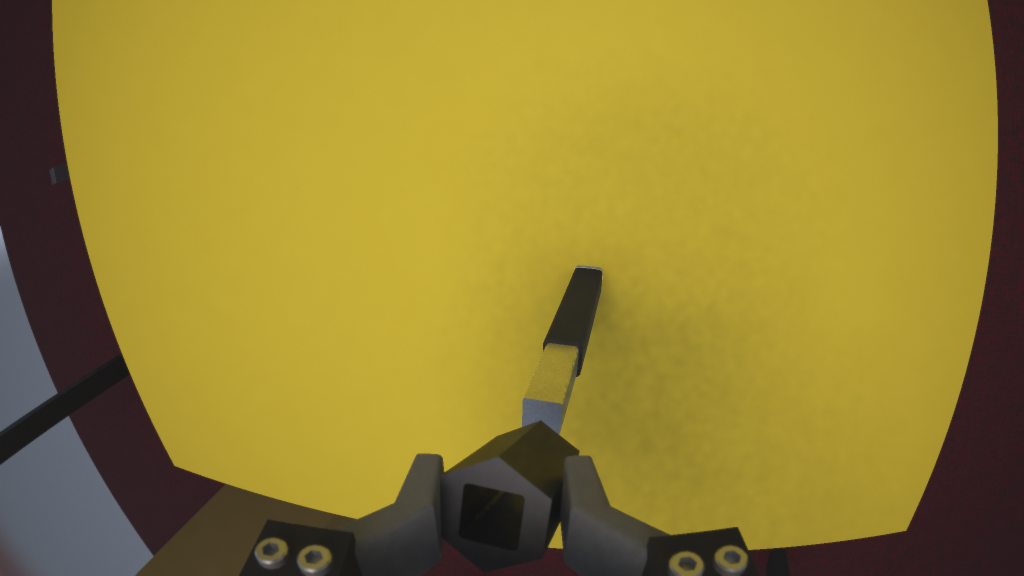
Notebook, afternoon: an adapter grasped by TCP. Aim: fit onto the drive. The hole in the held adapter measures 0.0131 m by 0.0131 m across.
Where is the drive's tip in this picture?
(541,416)
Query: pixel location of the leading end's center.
(534,466)
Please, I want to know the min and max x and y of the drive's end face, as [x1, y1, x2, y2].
[521, 397, 562, 435]
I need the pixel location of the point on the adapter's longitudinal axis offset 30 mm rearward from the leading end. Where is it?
(503,502)
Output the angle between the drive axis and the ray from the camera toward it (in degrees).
38°
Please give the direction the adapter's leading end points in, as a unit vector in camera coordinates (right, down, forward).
[0.27, 0.07, 0.96]
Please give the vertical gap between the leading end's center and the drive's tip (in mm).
23.2 mm
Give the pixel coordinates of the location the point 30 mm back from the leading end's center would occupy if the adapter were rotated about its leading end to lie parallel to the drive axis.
(506,546)
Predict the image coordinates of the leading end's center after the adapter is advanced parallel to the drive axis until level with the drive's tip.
(550,418)
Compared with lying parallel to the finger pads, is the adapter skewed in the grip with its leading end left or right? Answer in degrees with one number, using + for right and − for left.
16
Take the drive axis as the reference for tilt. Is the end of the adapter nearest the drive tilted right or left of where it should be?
right
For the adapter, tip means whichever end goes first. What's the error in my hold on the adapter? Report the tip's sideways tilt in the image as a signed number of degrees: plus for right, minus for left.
8°
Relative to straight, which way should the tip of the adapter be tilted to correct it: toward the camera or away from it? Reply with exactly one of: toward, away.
toward
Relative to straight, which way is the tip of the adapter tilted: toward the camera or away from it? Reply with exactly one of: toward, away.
away
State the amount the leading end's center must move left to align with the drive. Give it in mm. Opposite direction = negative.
2.9
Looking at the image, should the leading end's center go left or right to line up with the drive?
Left
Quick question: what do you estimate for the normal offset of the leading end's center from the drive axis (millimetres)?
2.9 mm
